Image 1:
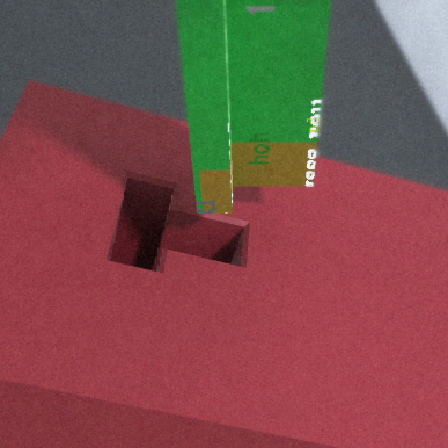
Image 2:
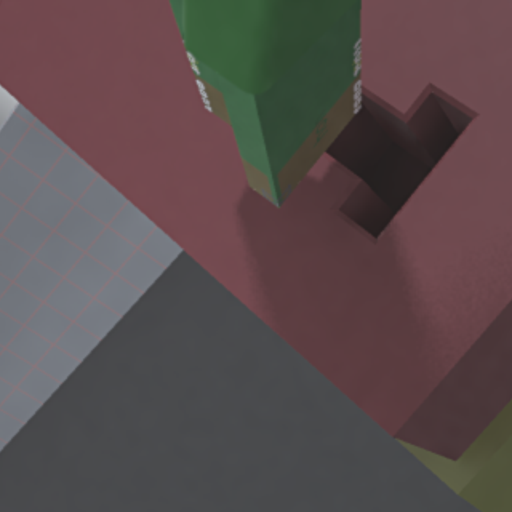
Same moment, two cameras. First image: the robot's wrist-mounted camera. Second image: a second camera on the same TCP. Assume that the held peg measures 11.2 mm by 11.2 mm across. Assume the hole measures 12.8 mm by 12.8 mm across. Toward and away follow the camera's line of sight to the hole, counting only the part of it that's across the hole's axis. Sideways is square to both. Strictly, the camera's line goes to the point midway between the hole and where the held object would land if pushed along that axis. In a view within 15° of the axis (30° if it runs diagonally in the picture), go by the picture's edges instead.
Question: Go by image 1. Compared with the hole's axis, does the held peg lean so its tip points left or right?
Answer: Right

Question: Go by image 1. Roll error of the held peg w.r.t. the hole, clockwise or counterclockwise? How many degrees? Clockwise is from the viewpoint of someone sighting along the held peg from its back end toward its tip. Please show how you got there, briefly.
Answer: Across its tip, its midline runs from (199, 168) to (312, 168)
Matched to the hole, that would run from (199, 165) to (312, 171)
So it's rolled about 4° counterclockwise
Answer: Counterclockwise, 4 deg

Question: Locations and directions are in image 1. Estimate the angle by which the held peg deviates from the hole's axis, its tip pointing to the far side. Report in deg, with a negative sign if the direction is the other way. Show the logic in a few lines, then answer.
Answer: If it were straight, the held peg would be seen about 55° from end-on
It's seen about 41° from end-on
Its back end leans 55 - 41 = 14° to the near side, so its tip points to the far side
Answer: +14

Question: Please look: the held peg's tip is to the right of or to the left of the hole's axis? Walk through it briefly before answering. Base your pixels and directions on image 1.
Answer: Tip at (255, 168), hole at (181, 228)
Gap along the axis ≈ 6.1 mm
Pushed straight in, it lands at (239, 214)
Its miss has a component of 50.9 px right
Scale that way ≈ 9.79 px/mm
Offset = 50.9 / 9.79 = 5.2 mm
Answer: Right

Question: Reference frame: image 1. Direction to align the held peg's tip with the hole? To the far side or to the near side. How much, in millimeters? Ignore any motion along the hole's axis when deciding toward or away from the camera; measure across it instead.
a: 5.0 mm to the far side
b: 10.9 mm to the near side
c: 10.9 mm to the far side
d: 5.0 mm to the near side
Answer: d
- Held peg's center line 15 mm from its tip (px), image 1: (255, 49)
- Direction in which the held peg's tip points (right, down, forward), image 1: [0.00, 0.55, 0.84]
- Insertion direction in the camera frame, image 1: [-0.28, 0.69, 0.67]
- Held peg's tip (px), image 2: (269, 122)
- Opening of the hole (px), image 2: (370, 141)
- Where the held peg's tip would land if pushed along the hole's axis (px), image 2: (297, 149)
